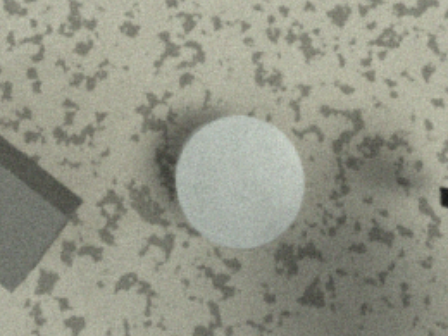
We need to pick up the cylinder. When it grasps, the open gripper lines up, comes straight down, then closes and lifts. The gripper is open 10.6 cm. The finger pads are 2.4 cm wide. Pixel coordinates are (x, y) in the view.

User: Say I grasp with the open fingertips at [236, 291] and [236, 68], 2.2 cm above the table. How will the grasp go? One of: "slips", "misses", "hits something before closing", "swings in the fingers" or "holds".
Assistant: holds
